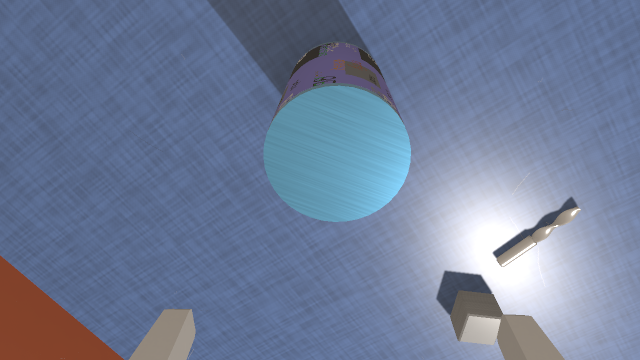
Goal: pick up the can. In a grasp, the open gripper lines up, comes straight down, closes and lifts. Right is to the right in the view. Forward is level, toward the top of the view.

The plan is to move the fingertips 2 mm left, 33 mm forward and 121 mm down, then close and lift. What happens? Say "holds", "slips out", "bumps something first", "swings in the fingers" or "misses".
slips out

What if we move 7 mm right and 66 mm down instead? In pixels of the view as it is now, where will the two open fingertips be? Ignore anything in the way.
(259, 198) and (458, 200)

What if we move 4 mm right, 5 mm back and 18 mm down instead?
(228, 289) and (490, 293)

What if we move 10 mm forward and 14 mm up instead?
(169, 330) and (530, 337)

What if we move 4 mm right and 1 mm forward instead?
(207, 317) and (515, 322)

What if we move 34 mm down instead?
(225, 244) and (464, 247)
